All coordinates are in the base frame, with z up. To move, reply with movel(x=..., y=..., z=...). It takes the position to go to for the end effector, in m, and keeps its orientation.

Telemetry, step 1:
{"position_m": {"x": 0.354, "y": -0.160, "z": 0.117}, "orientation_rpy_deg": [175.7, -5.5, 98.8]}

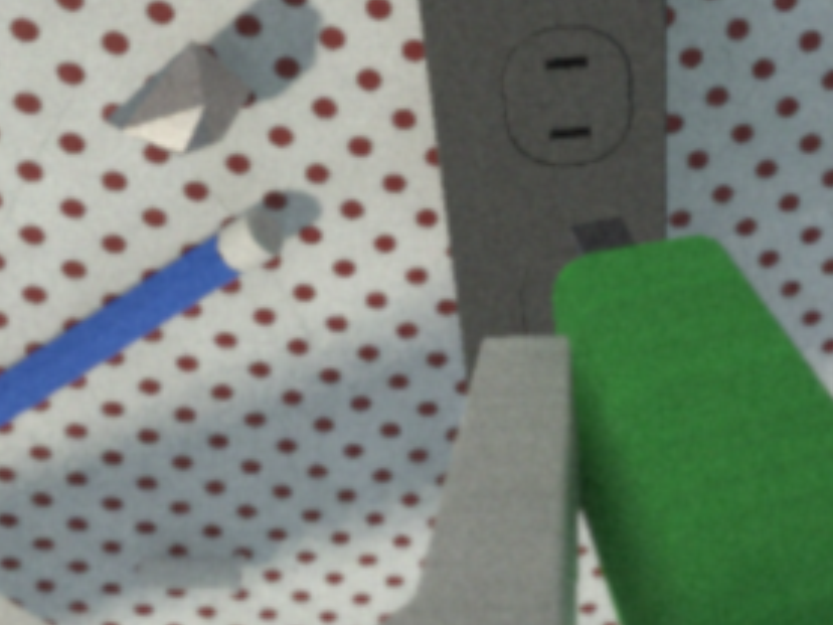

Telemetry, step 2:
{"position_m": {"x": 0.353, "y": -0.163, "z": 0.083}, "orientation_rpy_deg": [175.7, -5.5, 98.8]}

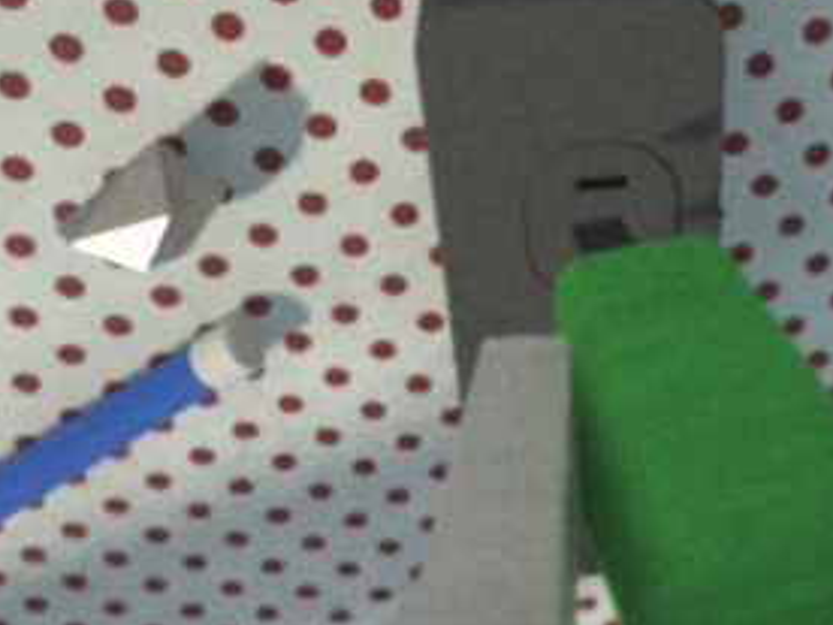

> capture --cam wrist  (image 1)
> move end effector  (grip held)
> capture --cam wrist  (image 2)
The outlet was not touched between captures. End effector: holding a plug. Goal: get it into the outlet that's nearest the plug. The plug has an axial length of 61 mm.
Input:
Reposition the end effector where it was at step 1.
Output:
movel(x=0.354, y=-0.160, z=0.117)
